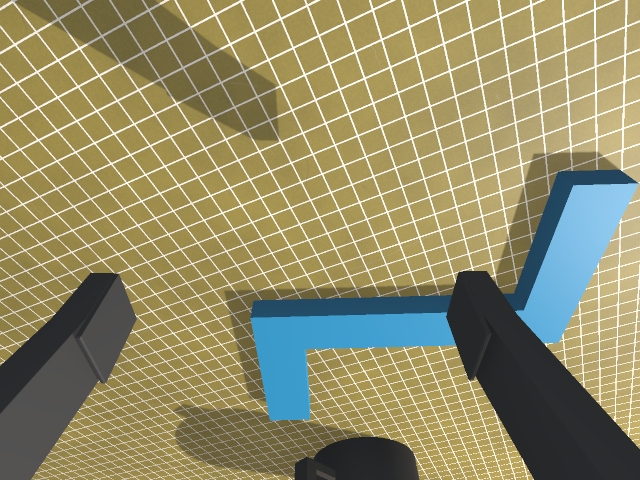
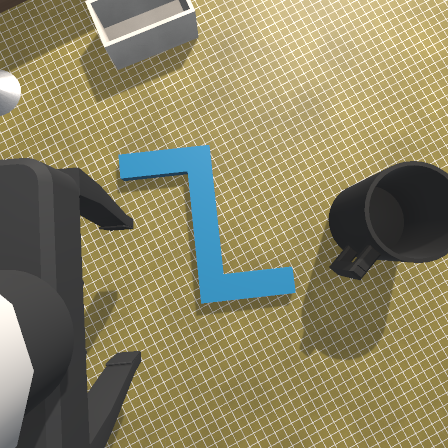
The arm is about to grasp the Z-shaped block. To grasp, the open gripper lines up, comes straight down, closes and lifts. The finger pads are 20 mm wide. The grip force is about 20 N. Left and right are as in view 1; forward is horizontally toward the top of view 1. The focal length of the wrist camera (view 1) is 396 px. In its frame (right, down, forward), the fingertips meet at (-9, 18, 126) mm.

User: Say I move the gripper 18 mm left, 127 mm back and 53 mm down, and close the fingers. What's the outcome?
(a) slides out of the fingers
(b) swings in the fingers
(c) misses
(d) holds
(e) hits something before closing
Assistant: d

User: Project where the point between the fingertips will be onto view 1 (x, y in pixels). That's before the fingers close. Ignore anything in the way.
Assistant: (274, 384)

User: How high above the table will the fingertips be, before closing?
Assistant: 5 mm
